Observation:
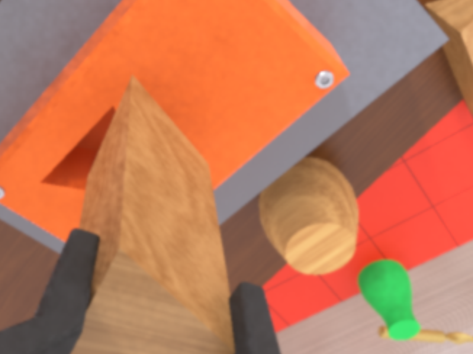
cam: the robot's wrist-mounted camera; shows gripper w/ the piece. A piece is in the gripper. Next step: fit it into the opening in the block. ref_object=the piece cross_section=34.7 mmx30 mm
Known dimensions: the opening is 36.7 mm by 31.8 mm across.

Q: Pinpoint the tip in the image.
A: x=143, y=141
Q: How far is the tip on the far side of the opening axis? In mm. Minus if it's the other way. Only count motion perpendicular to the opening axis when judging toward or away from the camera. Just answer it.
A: -17.0
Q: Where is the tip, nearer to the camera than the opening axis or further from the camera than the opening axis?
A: Nearer
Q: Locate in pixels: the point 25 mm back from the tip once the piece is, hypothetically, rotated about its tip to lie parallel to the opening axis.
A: x=137, y=197
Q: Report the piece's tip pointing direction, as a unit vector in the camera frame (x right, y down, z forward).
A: [-0.07, -0.55, 0.83]
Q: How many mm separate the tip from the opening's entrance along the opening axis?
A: 9.4 mm
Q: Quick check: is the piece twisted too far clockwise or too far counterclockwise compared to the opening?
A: counterclockwise
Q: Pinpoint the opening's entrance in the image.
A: x=103, y=165
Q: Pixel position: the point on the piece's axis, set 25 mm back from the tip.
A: x=141, y=196
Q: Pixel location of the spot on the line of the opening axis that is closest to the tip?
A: x=99, y=184
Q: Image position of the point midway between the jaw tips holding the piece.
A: x=160, y=282
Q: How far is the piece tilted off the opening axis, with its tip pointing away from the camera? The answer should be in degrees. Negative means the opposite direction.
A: 1
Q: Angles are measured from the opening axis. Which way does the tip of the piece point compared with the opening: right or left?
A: Left
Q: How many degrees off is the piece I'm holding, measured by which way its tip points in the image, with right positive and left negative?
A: -3°
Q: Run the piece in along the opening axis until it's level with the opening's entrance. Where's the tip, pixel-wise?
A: x=145, y=123
